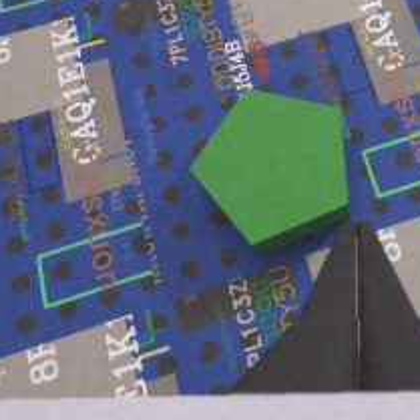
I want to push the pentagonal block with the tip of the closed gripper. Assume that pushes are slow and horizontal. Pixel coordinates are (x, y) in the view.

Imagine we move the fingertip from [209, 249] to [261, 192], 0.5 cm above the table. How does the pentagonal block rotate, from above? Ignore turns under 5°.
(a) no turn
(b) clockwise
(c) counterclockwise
a
